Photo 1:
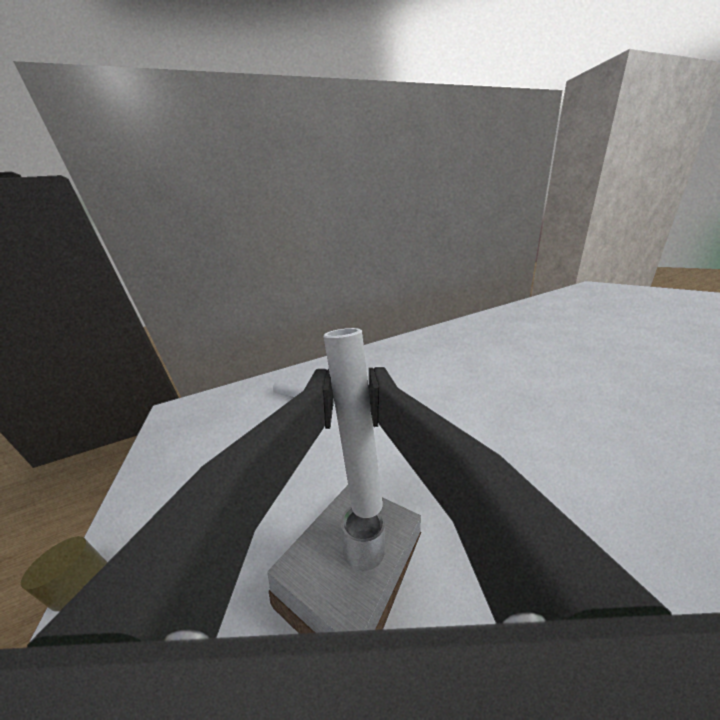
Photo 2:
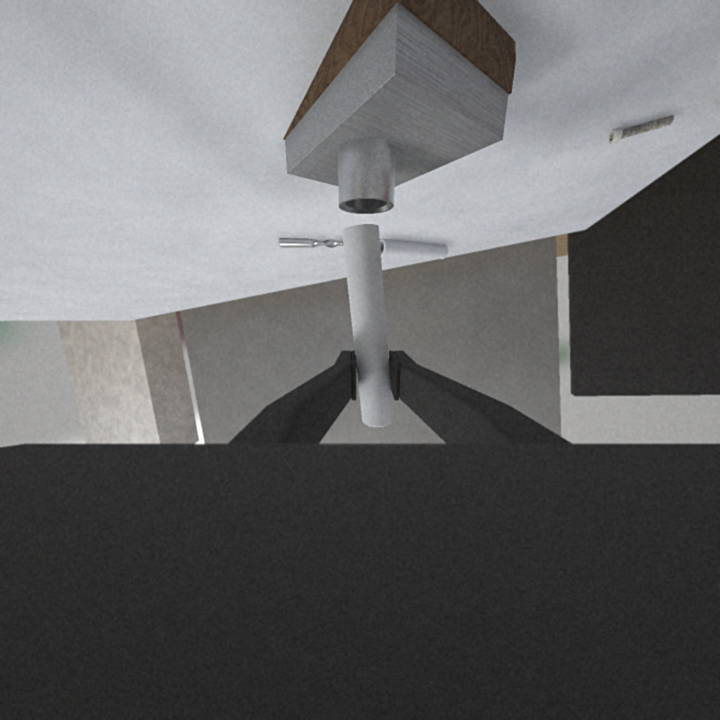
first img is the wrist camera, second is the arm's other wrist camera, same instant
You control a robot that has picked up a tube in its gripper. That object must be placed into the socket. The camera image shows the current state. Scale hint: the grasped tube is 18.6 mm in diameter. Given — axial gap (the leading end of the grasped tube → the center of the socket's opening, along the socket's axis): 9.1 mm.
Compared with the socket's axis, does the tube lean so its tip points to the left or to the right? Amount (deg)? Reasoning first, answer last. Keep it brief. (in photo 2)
Tip at (360, 229)
50 mm back along its center line: (369, 328)
If it were straight, that would be at (359, 328)
The difference has a component of 9.4 px to the right
At about 1.81 px/mm, that's 9.4 / 1.81 = 5.2 mm
Its back end leans asin(5.2 / 50) = 6° that way, so its tip points to the left
Answer: left, 6°

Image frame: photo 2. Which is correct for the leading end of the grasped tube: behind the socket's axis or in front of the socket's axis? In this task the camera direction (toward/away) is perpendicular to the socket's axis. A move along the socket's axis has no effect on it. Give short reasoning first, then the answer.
Photo 2: tip at (360, 229), socket at (366, 206)
Photo 1: tip at (367, 504), socket at (363, 521)
Let g be the gap along the axis, d the offset away from photo 2's camera, and s the offset to the right in photo 2
s ≈ -2.8 mm
In photo 2 it looks 9.6 mm out along the axis: 0.97 g + 0.26 d = 9.6
In photo 1 it looks 8.5 mm out along the axis: 0.67 g + 0.74 d - 0.05 s = 8.5
Solving: g = 9.1 mm, d = 3.1 mm
Answer: behind

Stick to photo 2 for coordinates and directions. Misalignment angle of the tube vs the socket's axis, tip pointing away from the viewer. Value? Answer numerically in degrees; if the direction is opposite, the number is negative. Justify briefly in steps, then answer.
If it were straight, the tube would be seen about 79° from end-on
It's seen about 78° from end-on
Its back end leans 79 - 78 = 1° toward the viewer, so its tip points away from the viewer
Answer: 1
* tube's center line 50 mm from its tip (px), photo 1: (356, 432)
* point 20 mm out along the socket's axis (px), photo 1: (362, 493)
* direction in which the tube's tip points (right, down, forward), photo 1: [0.12, 0.95, 0.30]
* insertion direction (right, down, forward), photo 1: [0.02, 0.96, 0.28]
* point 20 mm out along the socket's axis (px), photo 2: (365, 251)
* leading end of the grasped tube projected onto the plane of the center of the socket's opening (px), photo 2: (360, 208)
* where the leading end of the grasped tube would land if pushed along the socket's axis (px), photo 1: (367, 516)
